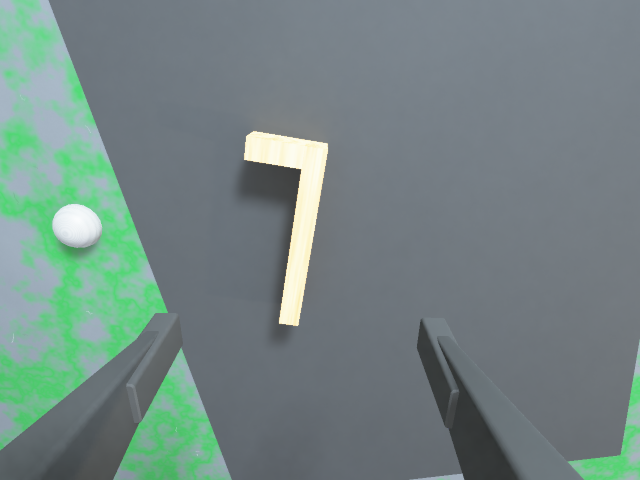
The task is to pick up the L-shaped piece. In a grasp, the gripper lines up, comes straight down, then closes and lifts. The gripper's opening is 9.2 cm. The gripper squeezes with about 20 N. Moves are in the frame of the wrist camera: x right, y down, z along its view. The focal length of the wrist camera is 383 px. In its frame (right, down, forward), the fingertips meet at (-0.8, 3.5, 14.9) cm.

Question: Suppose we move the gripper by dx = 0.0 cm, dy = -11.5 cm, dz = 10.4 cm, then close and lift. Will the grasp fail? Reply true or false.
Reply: true

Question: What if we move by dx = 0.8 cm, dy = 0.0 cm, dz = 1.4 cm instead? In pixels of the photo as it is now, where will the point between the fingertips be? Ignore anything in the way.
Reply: (321, 323)

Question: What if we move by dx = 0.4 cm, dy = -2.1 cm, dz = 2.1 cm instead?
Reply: (310, 271)

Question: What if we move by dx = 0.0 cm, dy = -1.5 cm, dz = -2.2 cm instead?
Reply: (296, 300)

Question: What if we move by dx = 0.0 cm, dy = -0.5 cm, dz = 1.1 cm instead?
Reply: (301, 313)

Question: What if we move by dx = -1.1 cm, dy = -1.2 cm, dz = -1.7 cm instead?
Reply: (266, 308)

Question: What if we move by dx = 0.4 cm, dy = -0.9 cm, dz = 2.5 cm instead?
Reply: (311, 298)

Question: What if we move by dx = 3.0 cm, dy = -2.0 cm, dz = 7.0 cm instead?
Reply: (359, 267)

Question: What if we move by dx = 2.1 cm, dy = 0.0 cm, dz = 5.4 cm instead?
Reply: (344, 306)
